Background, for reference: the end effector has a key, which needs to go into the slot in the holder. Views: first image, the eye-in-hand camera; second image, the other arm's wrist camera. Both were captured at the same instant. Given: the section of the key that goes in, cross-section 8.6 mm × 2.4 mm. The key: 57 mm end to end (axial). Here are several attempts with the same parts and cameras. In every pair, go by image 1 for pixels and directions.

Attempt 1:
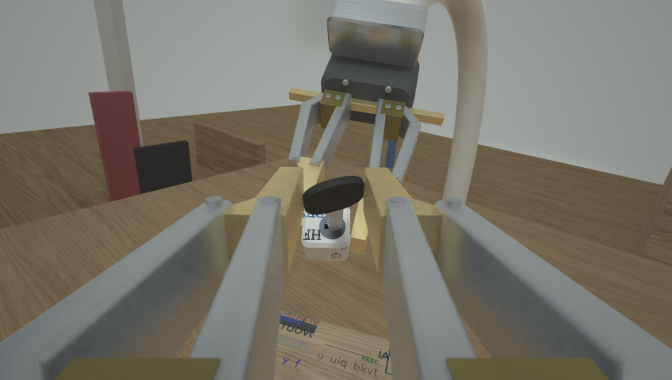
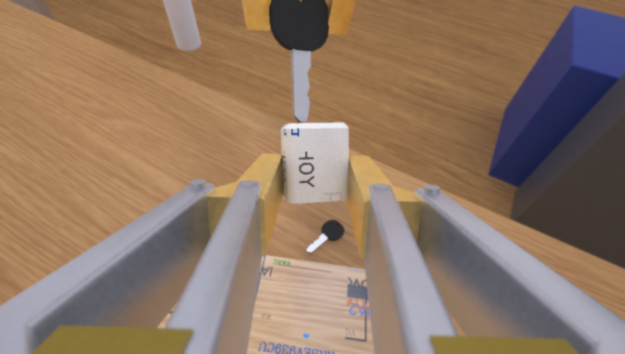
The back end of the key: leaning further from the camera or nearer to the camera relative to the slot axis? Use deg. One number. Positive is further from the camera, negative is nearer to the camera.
0

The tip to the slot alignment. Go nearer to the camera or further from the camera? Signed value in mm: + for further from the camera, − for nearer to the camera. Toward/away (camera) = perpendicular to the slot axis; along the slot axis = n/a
1.7

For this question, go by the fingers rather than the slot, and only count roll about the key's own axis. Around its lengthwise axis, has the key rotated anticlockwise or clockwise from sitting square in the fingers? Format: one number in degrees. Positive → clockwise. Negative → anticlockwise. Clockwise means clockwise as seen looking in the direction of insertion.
-16

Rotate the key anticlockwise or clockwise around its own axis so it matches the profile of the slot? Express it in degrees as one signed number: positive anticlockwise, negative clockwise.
-17

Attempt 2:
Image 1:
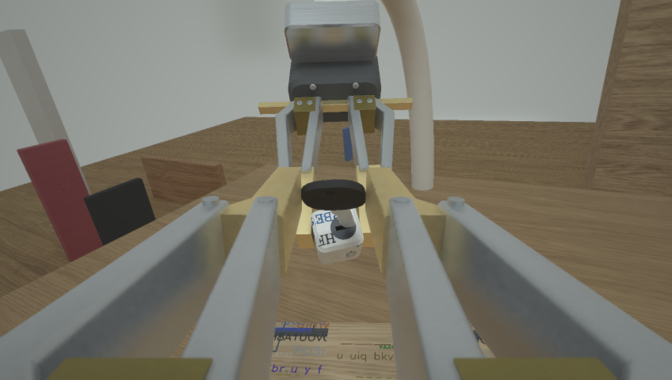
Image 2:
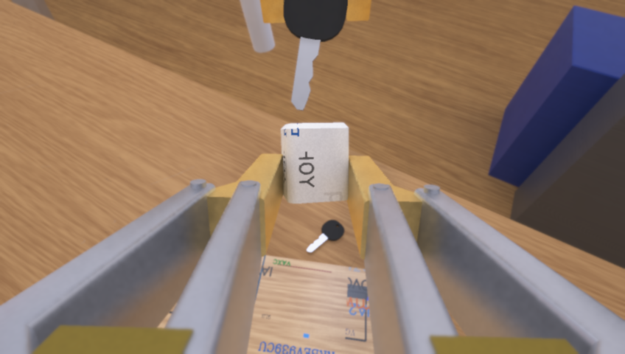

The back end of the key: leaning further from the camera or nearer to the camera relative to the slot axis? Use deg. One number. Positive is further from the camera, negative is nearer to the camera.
-3

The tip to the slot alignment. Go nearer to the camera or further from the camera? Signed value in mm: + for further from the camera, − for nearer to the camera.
0.8

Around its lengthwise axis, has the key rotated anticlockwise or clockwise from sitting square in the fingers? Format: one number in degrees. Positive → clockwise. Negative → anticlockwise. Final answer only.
0

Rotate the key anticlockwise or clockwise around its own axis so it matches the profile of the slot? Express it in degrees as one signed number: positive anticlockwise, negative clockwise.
13

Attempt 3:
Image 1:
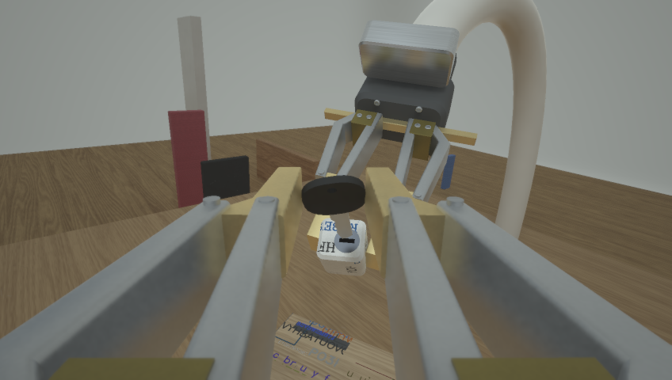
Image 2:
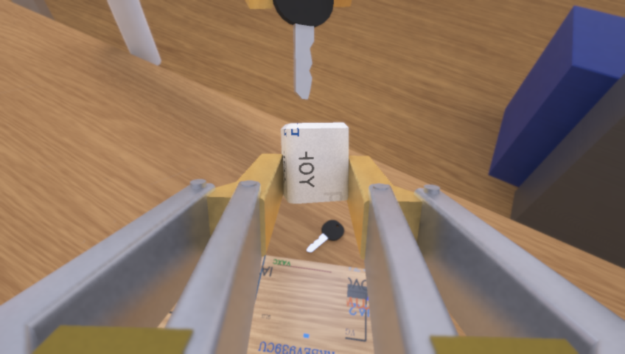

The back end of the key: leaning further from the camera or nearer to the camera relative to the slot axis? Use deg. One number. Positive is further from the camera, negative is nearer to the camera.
2

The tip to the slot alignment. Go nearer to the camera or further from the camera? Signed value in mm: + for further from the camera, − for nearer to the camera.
1.3

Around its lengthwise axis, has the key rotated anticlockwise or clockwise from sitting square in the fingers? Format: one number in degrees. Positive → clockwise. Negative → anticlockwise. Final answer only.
-5

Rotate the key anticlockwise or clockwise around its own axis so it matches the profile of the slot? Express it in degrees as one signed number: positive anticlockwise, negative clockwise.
-13

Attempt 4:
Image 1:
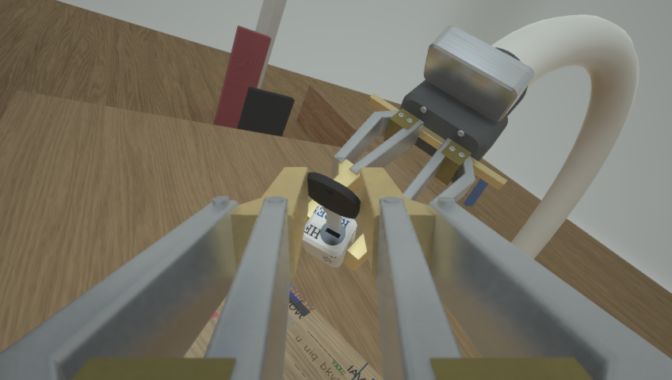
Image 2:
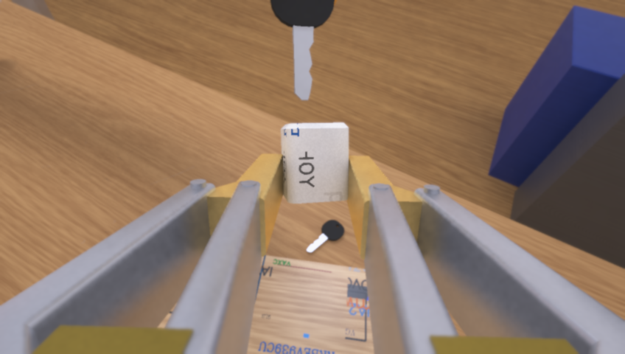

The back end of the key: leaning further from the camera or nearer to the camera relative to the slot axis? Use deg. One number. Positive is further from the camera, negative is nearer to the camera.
0

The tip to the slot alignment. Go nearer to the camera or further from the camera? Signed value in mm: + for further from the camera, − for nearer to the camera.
0.0

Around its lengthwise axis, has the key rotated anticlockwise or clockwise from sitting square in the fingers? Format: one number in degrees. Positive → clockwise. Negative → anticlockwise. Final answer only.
30

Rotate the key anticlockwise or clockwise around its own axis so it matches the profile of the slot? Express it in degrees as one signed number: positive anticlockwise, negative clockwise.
0
